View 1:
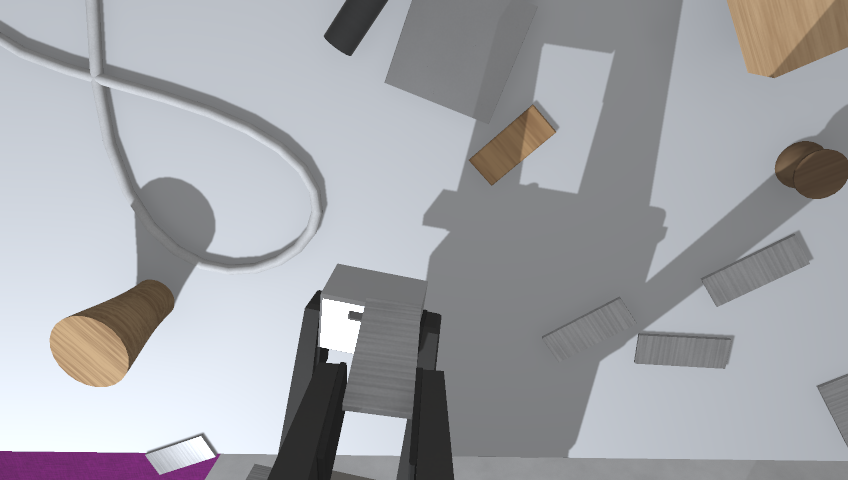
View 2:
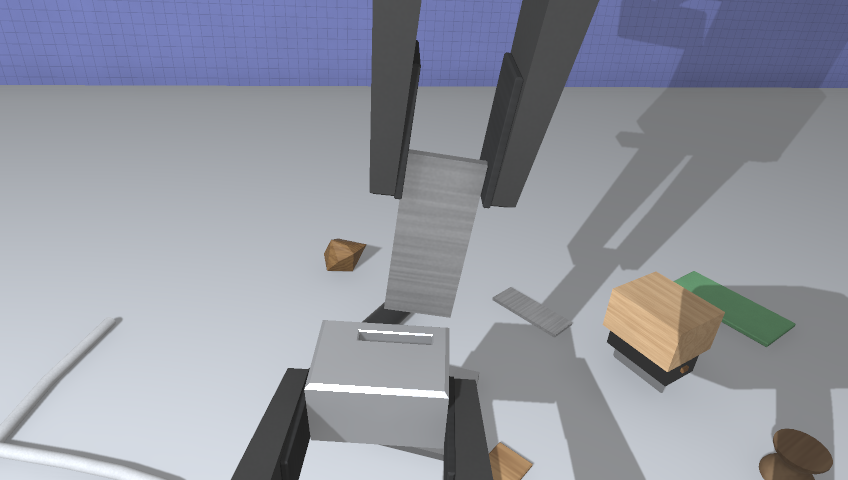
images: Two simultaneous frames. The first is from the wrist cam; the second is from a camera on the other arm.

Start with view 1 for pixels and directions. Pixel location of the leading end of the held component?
(393, 302)
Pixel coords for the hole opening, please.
(376, 320)
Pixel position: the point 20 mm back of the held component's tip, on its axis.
(387, 341)
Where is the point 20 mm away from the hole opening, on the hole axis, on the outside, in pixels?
(362, 358)
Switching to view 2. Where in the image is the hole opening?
(395, 337)
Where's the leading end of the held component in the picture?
(417, 310)
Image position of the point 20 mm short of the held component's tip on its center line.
(428, 254)
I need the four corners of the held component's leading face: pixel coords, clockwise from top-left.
(384, 303), (450, 312), (450, 318), (383, 309)
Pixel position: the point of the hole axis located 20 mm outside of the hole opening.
(396, 279)
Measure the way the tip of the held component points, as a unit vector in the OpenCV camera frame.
[-0.14, 0.79, 0.60]
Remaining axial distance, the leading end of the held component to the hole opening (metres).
0.0011 m
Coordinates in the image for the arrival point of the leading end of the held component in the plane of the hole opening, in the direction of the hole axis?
(417, 313)
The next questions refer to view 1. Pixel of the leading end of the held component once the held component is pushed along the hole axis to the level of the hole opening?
(394, 301)
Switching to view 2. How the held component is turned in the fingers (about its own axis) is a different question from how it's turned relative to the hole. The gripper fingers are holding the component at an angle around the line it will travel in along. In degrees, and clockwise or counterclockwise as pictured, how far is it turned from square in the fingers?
5 degrees, clockwise
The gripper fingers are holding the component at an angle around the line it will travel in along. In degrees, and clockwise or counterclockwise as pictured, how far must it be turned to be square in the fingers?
5 degrees, counterclockwise
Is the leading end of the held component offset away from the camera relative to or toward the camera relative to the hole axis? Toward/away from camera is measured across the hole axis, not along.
Away
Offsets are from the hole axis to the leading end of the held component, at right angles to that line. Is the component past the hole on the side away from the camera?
Yes
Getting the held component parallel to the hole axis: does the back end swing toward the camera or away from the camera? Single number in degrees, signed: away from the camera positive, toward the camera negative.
1
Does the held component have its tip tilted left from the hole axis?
Yes
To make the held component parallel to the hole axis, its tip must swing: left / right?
Right
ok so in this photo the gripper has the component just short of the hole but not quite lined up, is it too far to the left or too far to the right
too far to the right
